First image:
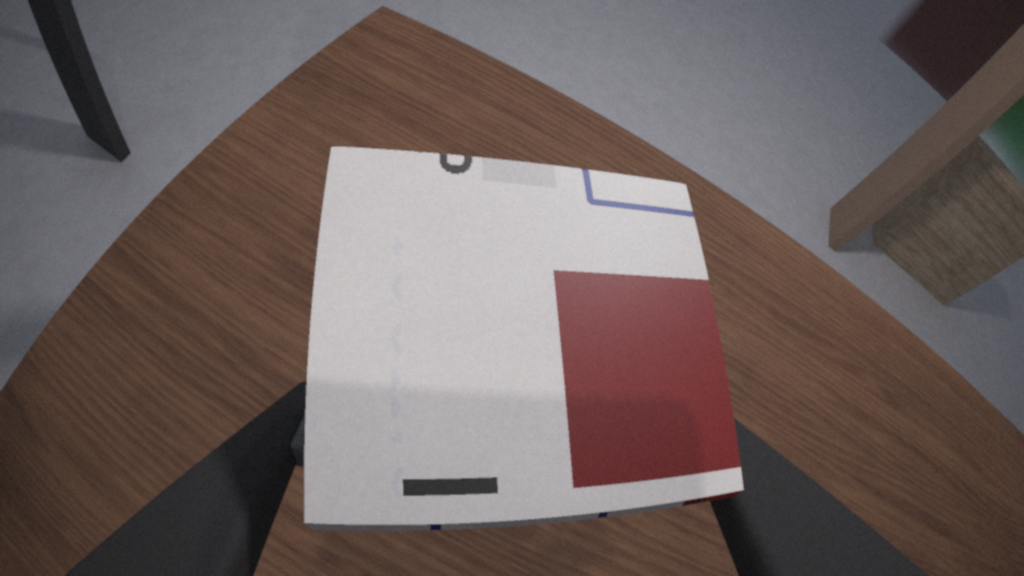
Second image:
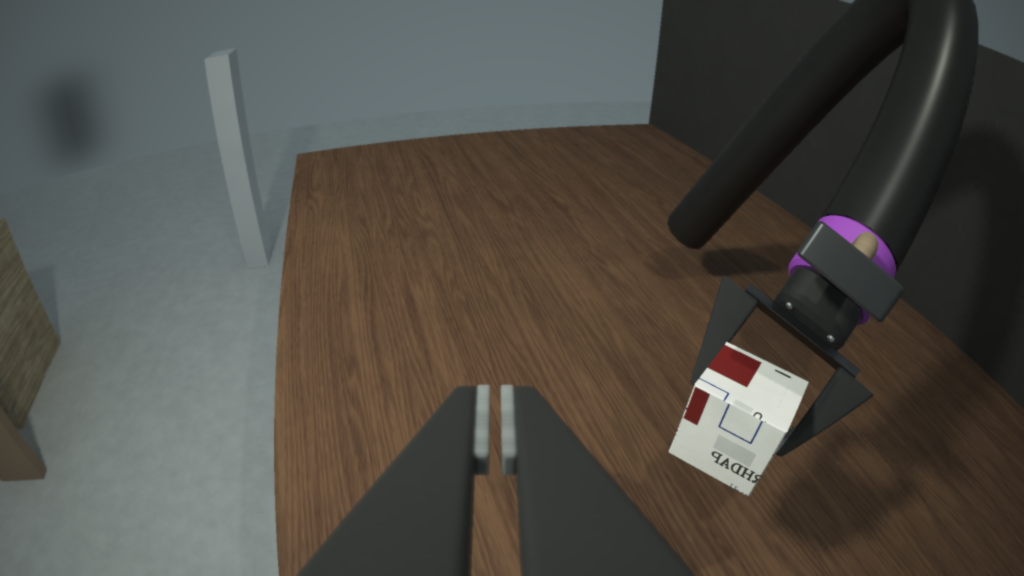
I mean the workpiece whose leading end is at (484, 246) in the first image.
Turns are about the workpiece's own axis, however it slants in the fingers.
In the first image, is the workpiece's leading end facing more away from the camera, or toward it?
Away

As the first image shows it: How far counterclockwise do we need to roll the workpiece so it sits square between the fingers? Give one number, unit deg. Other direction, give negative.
13

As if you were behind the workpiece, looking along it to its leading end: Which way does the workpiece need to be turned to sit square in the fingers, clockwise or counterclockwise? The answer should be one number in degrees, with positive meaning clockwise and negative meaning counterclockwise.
-13
